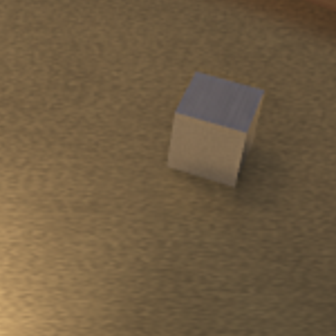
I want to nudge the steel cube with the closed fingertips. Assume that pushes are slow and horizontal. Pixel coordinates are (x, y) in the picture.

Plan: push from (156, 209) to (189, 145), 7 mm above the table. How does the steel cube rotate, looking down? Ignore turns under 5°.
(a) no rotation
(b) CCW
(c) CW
c
